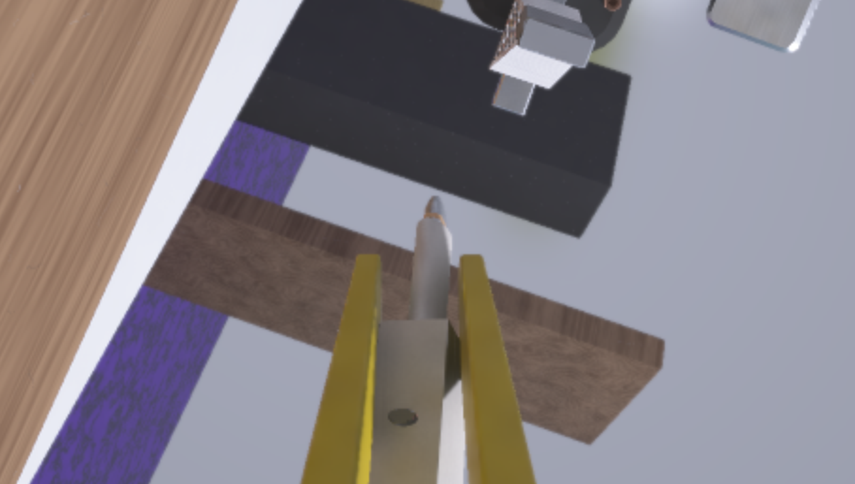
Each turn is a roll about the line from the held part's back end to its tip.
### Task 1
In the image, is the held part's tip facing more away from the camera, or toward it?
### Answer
Away

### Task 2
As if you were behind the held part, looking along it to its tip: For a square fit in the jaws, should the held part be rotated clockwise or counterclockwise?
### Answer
Clockwise
